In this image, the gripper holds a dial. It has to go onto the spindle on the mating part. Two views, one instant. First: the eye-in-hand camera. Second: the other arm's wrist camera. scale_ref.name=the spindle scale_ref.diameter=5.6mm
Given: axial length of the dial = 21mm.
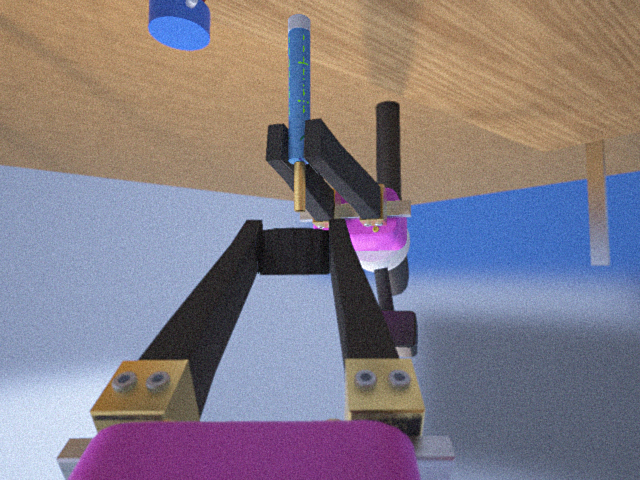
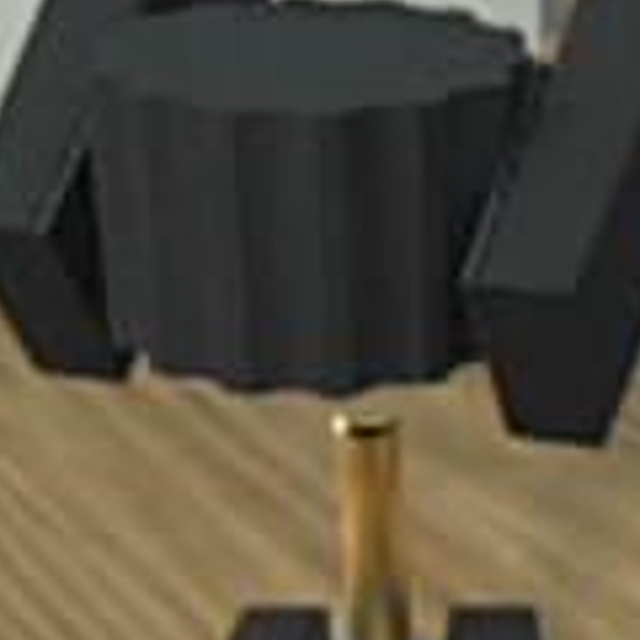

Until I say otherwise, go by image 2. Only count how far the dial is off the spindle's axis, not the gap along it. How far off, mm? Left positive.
3.2 mm
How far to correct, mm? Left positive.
-3.2 mm
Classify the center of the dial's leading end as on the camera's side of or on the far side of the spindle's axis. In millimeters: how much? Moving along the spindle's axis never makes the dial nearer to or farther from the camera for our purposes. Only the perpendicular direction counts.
Camera's side, 0.8 mm
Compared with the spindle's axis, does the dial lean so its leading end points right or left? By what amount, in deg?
Left, 1 degree
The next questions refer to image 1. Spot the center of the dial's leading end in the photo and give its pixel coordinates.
(294, 231)
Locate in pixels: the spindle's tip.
(299, 212)
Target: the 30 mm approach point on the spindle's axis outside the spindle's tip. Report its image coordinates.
(300, 273)
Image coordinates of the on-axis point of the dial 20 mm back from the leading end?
(295, 272)
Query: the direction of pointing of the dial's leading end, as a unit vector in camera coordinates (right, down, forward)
[-0.01, -0.99, 0.11]
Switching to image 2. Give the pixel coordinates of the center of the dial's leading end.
(323, 315)
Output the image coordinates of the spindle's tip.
(368, 416)
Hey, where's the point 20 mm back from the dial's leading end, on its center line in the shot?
(311, 65)
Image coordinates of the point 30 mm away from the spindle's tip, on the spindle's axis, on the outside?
(348, 56)
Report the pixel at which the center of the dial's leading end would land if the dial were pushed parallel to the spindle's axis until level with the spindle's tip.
(330, 422)
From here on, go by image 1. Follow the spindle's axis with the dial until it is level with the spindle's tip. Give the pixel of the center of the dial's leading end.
(294, 212)
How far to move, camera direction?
2.2 mm toward the camera.
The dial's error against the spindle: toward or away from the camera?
Away
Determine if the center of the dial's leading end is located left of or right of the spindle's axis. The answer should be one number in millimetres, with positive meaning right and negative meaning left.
-2.5
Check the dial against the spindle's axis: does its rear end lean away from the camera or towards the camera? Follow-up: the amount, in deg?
Towards, 2 degrees
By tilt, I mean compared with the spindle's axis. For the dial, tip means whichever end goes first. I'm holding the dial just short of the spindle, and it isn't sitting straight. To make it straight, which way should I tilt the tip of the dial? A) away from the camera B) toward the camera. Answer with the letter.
B
